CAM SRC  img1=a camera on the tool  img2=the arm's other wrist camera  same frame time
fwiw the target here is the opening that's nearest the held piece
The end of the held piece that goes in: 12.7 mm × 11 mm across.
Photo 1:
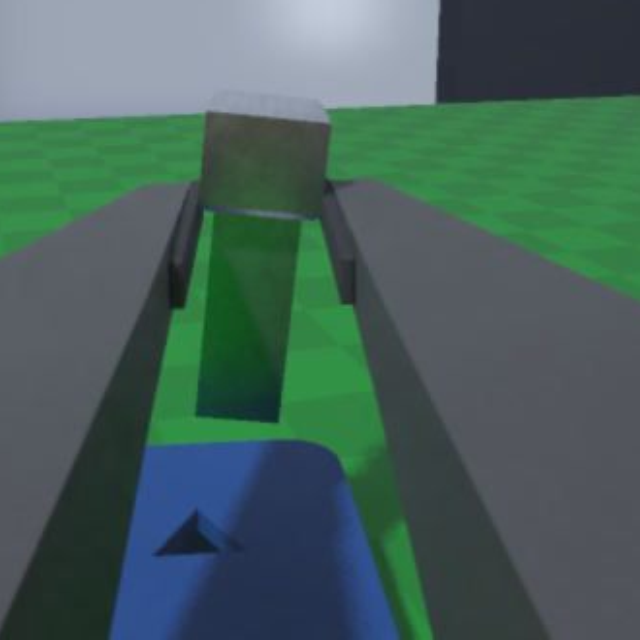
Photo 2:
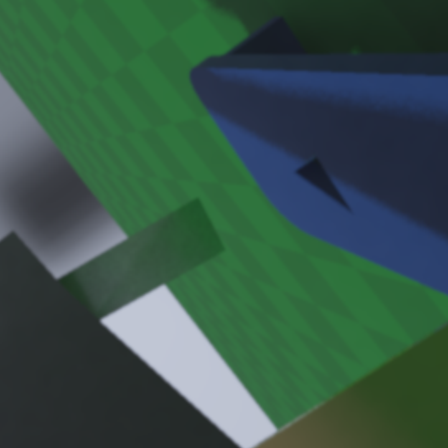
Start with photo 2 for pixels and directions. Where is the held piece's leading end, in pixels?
(202, 217)
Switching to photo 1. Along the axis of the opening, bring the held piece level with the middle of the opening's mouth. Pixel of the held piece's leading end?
(237, 527)
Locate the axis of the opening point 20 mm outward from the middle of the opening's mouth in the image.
(197, 419)
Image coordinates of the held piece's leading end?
(237, 409)
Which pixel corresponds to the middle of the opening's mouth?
(198, 536)
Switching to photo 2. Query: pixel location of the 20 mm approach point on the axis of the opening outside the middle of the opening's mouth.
(226, 243)
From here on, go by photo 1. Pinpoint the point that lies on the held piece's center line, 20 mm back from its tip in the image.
(250, 286)
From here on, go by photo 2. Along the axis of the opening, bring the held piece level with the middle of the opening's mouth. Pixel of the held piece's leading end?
(296, 153)
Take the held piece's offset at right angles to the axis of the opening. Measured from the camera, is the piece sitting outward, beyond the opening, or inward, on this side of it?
Inward
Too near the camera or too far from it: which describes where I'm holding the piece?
Too near the camera.
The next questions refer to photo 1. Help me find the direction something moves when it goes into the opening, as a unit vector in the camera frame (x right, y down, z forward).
[-0.01, 0.98, 0.22]
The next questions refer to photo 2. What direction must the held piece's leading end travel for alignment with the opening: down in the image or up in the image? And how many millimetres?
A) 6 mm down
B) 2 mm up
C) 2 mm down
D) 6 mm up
A
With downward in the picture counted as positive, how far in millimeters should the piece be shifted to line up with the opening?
+6 mm
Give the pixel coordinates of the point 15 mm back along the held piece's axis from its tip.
(133, 257)
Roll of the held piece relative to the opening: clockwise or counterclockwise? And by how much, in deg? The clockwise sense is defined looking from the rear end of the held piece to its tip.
clockwise, 5°
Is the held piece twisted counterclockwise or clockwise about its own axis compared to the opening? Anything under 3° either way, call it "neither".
clockwise
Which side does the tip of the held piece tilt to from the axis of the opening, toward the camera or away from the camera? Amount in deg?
away, 3°
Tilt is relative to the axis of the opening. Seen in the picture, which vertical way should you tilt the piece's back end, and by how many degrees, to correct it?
Down, 5°
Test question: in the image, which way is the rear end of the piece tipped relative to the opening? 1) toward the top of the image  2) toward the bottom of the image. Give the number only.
1
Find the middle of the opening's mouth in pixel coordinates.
(319, 180)
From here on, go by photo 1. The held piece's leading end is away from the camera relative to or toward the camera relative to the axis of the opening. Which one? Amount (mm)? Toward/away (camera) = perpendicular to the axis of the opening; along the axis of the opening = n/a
away, 2 mm
